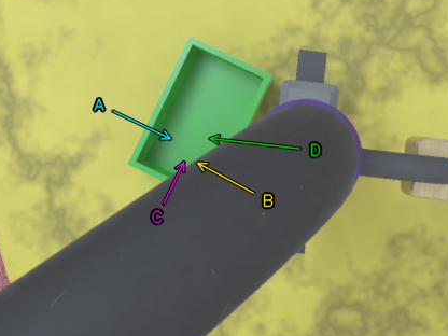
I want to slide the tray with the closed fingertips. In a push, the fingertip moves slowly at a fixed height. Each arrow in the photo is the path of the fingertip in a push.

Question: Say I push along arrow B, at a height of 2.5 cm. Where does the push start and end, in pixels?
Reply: From (254, 193) to (197, 163)

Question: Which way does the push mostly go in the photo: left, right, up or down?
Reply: left

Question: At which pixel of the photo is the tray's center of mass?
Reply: (203, 120)

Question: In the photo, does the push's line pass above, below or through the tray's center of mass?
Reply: Below it

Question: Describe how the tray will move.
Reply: It slides, and turns clockwise by about 20° (seen from above).
